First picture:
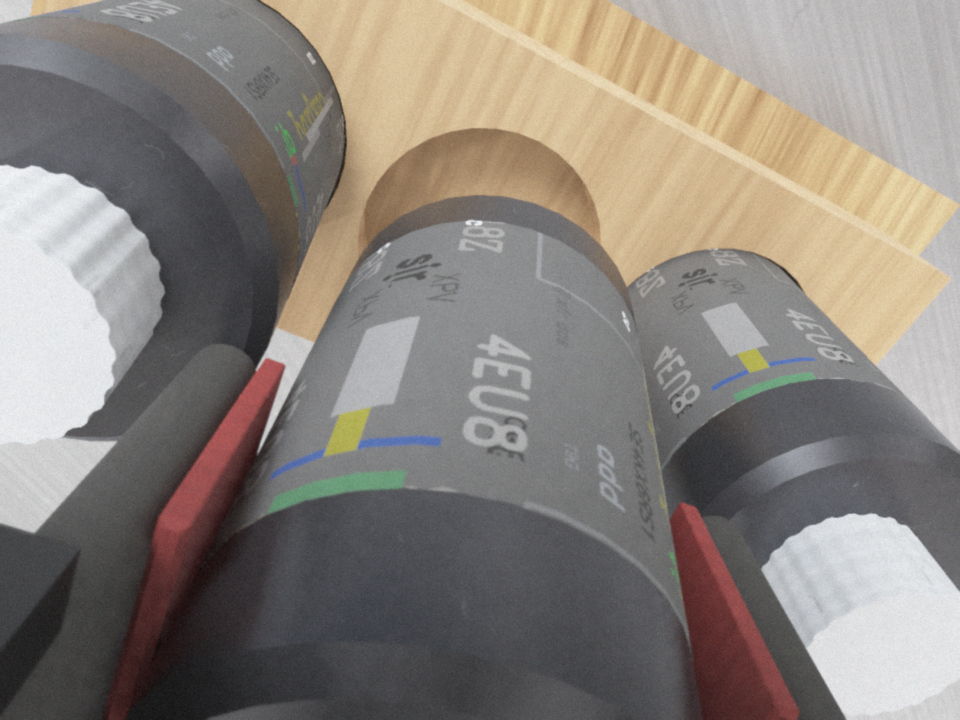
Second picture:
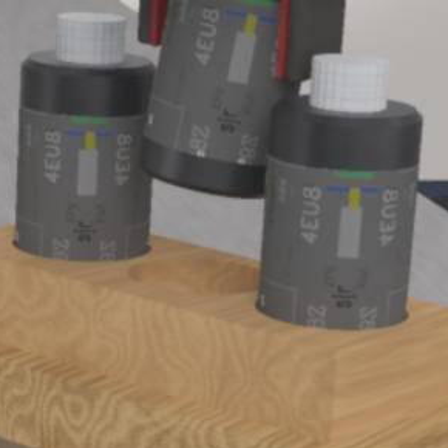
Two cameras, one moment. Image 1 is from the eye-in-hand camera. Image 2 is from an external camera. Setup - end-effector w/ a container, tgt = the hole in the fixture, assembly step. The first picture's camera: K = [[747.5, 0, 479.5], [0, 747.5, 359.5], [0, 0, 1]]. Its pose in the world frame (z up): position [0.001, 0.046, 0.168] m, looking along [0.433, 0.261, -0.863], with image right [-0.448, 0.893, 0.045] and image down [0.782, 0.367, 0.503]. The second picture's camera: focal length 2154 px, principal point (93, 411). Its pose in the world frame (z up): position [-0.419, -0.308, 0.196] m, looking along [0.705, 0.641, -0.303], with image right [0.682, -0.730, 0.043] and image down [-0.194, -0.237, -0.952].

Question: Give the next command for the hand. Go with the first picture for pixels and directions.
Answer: Tilt the container's back end 8 degrees right and 2 degrees to the near side, pivoting on its leading end. Then slide it straight in.
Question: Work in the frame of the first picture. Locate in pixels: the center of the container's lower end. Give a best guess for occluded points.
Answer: (487, 326)
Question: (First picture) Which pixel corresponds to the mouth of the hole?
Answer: (480, 251)
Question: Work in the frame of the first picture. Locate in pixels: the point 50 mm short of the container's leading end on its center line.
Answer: (440, 630)
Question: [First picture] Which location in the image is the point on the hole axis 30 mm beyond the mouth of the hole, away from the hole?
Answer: (490, 334)
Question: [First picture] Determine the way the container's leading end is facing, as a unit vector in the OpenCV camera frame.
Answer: [0.09, -0.55, 0.83]
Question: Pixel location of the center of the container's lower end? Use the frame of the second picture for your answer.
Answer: (207, 182)
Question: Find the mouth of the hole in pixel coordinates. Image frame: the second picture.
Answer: (200, 275)
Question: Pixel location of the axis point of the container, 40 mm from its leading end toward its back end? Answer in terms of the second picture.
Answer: (236, 41)
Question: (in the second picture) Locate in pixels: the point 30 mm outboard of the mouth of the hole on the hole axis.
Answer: (206, 172)
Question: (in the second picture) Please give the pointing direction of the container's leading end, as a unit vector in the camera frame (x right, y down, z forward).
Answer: [-0.18, 0.94, 0.28]
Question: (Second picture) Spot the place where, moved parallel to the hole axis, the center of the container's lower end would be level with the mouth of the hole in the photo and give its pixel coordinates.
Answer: (201, 275)
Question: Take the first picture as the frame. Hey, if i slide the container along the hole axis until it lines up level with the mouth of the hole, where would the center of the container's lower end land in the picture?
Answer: (478, 253)
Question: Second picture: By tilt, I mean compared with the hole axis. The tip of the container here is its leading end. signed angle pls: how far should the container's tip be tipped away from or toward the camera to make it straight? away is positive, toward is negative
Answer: +2°
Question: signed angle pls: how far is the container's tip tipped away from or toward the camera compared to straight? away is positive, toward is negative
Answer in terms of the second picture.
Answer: -2°
